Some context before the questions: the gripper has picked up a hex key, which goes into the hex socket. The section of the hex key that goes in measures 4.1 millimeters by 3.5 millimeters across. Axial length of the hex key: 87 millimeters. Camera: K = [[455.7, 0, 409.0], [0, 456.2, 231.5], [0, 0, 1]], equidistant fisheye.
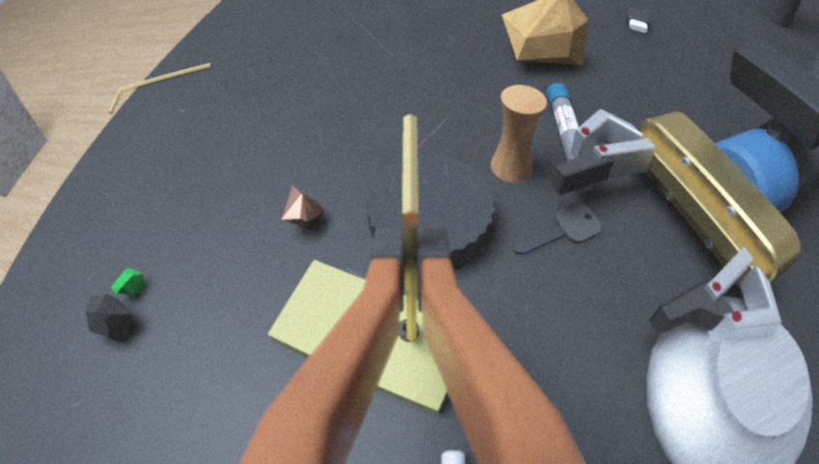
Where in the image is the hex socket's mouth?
[408, 327]
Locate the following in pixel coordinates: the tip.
[411, 336]
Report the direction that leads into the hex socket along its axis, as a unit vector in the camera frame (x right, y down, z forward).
[0.04, 0.58, 0.82]
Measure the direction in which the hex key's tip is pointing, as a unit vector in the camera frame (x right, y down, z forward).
[0.01, 0.54, 0.84]
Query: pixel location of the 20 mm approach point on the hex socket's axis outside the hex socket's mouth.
[406, 305]
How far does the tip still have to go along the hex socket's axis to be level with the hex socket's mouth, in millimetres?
1 mm
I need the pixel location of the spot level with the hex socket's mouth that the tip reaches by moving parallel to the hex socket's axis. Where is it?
[411, 337]
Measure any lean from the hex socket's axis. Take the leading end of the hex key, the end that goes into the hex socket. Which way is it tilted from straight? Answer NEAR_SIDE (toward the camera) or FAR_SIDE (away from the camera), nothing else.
FAR_SIDE
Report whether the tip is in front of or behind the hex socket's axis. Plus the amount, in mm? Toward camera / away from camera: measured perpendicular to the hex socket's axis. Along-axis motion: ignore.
In front, 4 mm
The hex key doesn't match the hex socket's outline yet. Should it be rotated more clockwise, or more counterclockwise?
It should be rotated more clockwise.
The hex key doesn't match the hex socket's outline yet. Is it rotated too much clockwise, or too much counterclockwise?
It's rotated too much counterclockwise.
